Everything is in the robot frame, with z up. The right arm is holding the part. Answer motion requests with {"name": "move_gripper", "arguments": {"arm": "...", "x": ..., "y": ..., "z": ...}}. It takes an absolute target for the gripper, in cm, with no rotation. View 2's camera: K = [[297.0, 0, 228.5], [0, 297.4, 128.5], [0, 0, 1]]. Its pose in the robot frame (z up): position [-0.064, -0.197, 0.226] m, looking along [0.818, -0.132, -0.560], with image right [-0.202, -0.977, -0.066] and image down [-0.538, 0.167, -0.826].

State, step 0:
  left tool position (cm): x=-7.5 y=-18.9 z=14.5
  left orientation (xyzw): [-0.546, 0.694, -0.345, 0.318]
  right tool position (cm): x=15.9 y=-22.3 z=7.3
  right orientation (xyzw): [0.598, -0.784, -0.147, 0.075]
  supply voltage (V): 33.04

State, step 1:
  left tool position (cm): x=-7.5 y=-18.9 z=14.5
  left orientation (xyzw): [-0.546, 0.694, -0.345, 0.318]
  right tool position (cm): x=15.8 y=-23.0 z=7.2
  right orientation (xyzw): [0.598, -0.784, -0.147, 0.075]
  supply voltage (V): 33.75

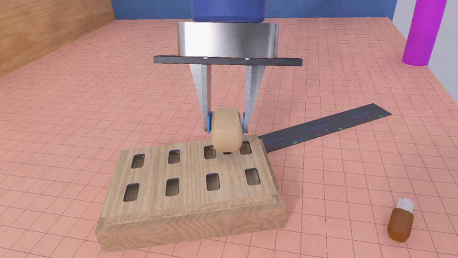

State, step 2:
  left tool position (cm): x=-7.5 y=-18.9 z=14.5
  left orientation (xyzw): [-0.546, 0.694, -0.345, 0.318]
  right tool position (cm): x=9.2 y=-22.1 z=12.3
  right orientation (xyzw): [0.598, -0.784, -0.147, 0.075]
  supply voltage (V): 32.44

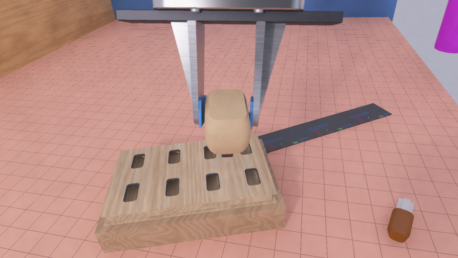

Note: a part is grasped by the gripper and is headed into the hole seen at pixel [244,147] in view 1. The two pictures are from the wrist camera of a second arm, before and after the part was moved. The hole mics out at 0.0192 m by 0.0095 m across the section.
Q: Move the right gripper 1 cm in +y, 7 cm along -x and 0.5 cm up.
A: {"name": "move_gripper", "arguments": {"arm": "right", "x": 2.2, "y": -21.1, "z": 12.8}}
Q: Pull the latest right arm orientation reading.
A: [0.598, -0.784, -0.147, 0.075]
